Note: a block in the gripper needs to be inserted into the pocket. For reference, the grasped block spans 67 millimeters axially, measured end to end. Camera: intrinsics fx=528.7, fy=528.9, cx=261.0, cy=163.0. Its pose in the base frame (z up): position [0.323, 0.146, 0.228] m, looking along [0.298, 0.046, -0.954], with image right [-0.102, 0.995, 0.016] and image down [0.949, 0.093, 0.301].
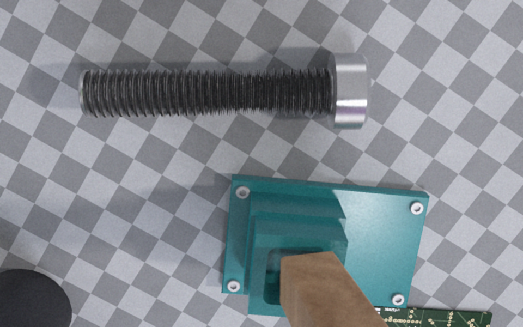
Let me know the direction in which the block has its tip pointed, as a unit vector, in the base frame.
[-0.01, -0.22, -0.98]
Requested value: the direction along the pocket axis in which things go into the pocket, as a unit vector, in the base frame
[0.00, 0.00, -1.00]
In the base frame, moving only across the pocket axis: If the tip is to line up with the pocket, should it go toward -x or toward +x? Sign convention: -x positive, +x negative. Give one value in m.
-0.003
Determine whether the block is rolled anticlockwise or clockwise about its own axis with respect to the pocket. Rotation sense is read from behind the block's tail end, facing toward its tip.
anticlockwise
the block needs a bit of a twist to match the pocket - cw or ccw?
cw
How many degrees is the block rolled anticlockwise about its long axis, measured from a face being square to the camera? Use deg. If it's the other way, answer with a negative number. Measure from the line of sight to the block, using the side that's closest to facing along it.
-28
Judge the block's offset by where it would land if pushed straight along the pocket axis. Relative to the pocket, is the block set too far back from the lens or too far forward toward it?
Too far forward toward the lens, 3 mm.
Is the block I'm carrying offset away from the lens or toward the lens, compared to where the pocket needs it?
It's offset toward the lens.
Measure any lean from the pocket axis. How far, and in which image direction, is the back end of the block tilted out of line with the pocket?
12° to the right
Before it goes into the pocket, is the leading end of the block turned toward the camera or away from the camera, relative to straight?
toward
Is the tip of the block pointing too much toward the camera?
Yes
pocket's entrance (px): x=296, y=278
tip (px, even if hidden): x=306, y=277
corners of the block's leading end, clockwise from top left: x=282, y=257, x=331, y=251, x=329, y=295, x=281, y=302
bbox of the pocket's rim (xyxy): [262, 247, 332, 308]
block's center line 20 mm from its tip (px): x=324, y=307
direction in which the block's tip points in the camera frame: [-0.23, -0.33, 0.92]
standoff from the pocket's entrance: 0.004 m
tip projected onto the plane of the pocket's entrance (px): x=305, y=271
